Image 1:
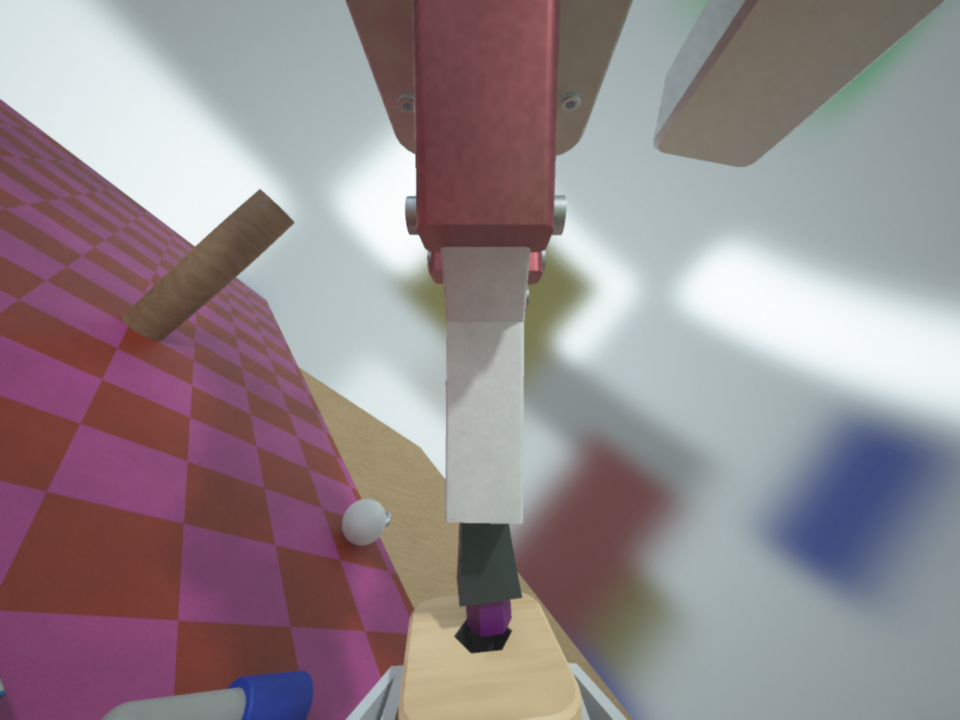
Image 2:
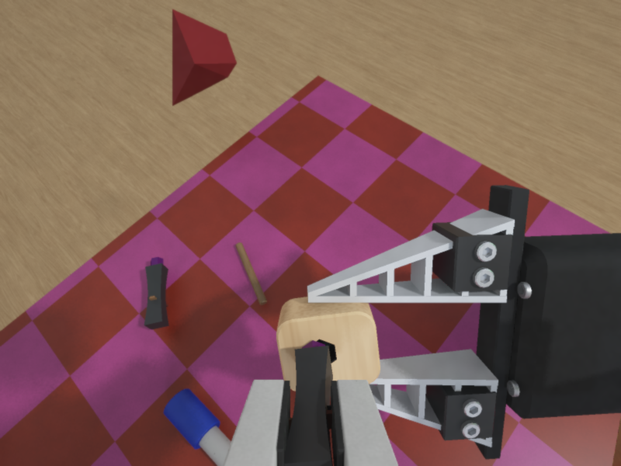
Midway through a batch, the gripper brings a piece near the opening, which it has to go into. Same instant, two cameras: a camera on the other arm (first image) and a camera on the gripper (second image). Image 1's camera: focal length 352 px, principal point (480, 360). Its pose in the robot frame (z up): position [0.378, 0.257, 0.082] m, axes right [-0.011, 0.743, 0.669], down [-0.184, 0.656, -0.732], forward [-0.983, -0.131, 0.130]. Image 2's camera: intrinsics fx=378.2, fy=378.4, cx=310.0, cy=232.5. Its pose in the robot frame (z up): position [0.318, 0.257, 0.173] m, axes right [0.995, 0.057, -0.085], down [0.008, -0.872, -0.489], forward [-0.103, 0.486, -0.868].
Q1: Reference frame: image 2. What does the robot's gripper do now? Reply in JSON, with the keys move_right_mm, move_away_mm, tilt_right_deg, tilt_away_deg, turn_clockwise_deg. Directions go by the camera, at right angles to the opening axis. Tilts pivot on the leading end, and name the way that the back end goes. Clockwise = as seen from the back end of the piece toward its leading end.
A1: {"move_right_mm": 2.1, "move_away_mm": 1.2, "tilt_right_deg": 1, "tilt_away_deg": -3, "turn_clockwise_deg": 0}
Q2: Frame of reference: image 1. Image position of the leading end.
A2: (489, 623)
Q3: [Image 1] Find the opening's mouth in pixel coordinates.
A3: (483, 633)
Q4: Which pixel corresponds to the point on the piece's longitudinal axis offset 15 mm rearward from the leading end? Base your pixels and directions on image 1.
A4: (483, 534)
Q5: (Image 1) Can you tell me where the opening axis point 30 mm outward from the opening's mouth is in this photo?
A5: (479, 454)
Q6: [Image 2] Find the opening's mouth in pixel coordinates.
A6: (321, 353)
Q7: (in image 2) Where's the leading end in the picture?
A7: (314, 351)
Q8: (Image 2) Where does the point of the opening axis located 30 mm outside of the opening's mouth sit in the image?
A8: (323, 427)
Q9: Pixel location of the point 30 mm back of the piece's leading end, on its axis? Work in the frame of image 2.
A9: (311, 429)
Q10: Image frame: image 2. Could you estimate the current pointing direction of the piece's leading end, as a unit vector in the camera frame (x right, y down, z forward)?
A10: [0.03, -0.29, 0.96]
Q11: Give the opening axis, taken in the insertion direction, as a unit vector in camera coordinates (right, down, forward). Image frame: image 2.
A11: [0.01, -0.24, 0.97]
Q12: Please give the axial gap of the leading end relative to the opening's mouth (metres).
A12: 0.0003 m
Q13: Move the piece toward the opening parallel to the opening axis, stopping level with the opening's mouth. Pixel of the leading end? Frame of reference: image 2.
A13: (314, 350)
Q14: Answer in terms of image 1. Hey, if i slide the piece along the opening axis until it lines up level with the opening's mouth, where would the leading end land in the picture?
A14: (489, 625)
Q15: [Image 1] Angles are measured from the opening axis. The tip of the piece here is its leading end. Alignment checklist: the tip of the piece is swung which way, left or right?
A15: right
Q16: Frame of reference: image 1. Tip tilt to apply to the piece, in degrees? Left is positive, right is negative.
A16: +3°
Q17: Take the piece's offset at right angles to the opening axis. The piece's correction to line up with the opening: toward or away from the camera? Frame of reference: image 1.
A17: Toward
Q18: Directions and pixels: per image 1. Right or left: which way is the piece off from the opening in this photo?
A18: It's off to the right.
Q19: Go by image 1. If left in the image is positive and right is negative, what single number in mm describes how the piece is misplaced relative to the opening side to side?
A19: -1.2 mm
